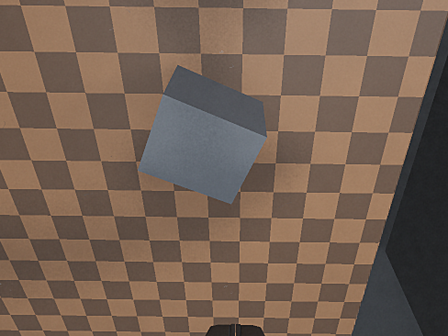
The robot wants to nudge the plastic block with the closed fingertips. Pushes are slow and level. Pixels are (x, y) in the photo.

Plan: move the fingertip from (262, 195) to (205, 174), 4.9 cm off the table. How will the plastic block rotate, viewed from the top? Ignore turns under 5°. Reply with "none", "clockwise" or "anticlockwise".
clockwise
